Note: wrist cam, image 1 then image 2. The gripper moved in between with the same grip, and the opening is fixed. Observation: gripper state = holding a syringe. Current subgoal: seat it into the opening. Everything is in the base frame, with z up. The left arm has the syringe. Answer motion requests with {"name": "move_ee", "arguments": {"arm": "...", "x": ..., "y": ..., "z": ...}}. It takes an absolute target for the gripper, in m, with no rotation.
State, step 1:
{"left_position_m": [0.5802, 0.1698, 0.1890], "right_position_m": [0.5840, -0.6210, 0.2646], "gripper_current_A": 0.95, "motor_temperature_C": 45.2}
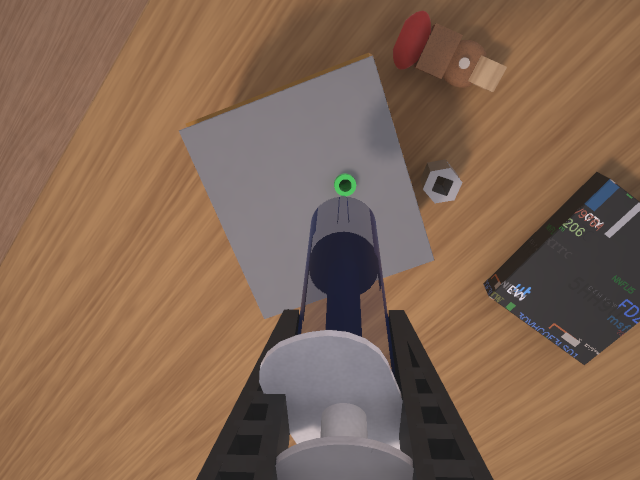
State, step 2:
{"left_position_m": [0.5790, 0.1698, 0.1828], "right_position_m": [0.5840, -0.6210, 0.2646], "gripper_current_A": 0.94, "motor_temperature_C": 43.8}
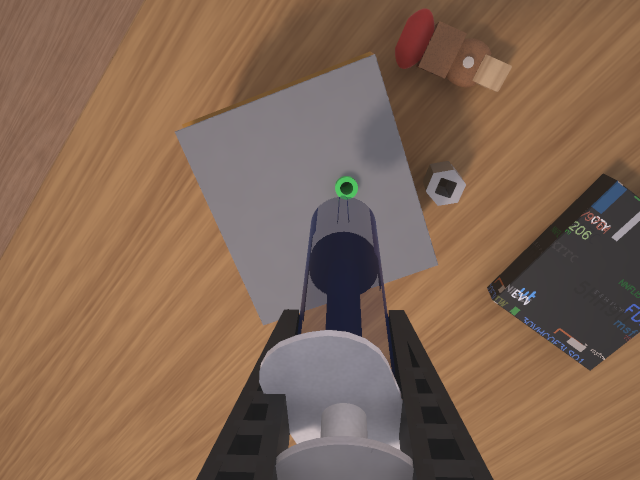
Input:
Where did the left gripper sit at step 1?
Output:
[0.5802, 0.1698, 0.1890]

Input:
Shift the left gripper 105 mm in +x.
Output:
{"name": "move_ee", "arguments": {"arm": "left", "x": 0.6840, "y": 0.1698, "z": 0.1828}}
